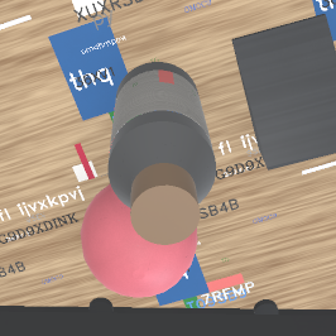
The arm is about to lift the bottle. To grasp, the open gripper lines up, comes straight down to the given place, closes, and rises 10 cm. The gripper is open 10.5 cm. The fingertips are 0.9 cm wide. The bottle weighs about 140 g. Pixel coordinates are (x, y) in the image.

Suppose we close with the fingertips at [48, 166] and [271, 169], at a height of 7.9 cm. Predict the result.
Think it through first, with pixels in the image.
Way in: clear.
The fingers overlap it by 4.0 cm from their tips.
Width at the pads: 4.9 cm
Once gripped, the pads press on it head-on.
Weight: about 140 g
Center of mass: [159, 138], 0.1 cm horizontally from the middle of where it's gripped
The pads can hold that.
Answer: It's held firmly, and lifts cleanly.
